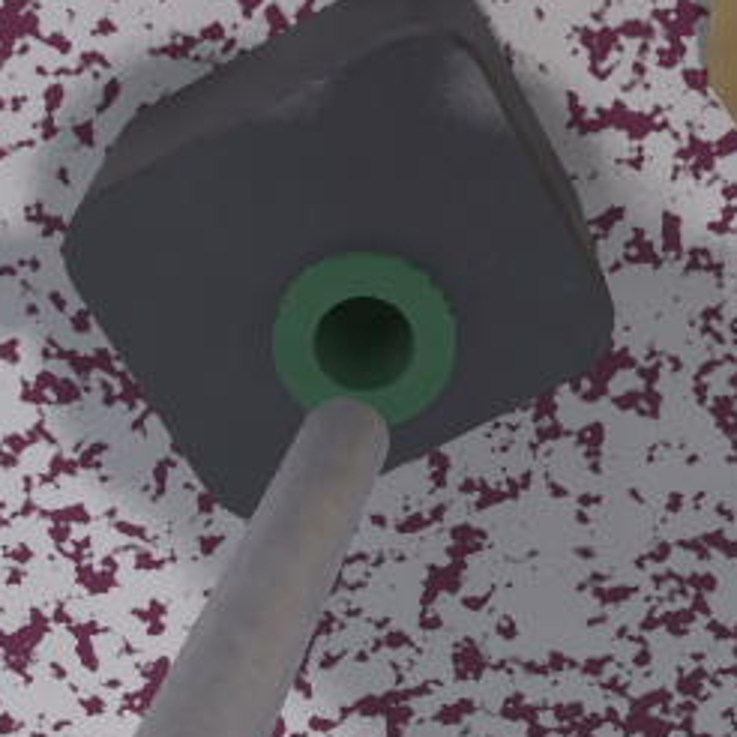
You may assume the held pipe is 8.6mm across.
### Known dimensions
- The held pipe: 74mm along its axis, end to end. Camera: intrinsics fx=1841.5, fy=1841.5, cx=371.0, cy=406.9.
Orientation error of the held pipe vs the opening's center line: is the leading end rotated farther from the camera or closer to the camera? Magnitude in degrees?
Farther, 1°
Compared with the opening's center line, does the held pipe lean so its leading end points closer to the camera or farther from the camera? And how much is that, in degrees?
Farther, 1°
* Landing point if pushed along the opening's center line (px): (351, 345)
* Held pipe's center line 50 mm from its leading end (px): (221, 698)
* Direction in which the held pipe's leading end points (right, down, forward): [0.16, -0.36, 0.92]
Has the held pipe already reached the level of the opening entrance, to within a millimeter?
No
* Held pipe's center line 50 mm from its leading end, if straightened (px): (326, 719)
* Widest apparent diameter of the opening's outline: 102 px
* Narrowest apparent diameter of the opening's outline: 94 px
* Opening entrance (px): (364, 344)
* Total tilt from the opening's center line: 9°
